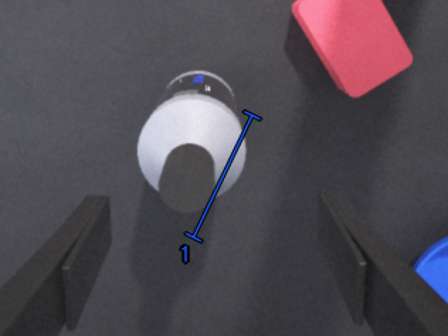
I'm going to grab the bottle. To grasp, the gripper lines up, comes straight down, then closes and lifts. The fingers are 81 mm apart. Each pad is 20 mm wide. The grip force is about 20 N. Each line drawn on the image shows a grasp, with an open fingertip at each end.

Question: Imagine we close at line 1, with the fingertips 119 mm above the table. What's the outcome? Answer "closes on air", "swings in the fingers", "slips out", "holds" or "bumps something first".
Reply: slips out
